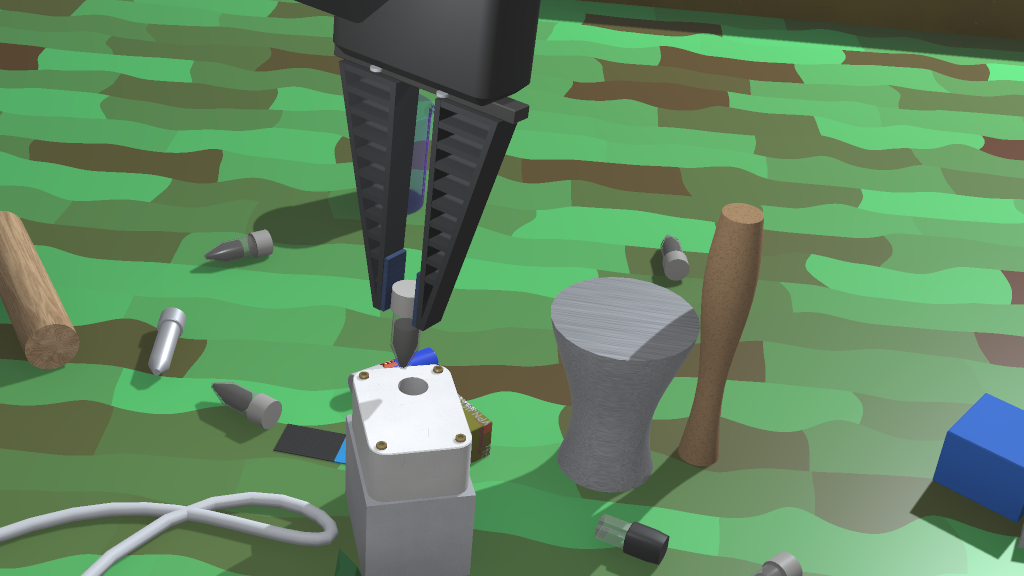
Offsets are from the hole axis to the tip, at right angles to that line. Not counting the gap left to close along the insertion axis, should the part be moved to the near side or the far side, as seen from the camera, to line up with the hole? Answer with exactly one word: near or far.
far

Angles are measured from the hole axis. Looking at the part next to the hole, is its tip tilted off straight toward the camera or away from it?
Its tip is tilted off toward the camera.

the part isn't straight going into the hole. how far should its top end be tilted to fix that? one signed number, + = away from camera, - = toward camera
-3.3°

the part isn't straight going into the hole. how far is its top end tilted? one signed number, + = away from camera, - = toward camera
+3.3°

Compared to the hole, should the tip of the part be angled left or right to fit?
Right.

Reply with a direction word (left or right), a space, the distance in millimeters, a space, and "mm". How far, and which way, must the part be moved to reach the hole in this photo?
right 5.0 mm
